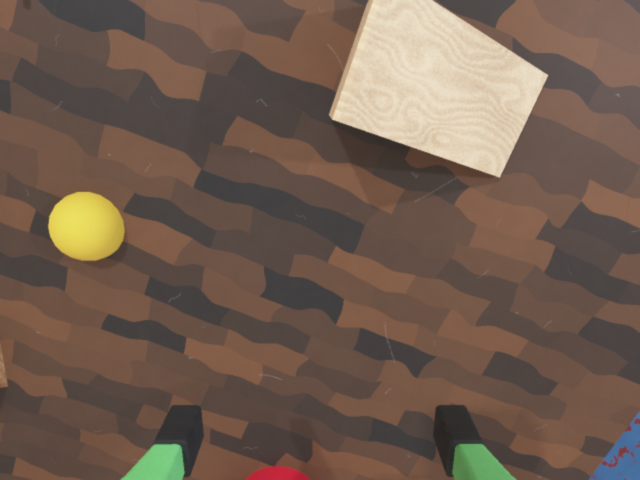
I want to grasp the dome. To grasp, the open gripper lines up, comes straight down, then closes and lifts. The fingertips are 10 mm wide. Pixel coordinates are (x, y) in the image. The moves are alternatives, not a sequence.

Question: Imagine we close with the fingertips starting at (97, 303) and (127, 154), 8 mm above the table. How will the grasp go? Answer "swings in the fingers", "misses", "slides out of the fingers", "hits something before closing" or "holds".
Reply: slides out of the fingers

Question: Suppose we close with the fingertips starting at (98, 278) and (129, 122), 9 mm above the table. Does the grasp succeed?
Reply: No.
